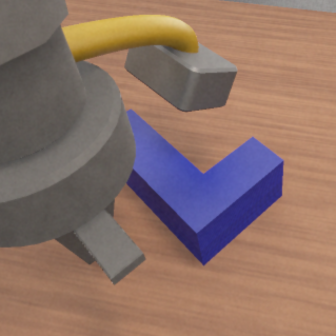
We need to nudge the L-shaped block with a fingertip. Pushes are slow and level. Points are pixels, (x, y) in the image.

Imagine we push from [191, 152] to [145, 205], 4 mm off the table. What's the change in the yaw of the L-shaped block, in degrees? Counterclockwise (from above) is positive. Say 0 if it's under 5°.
30
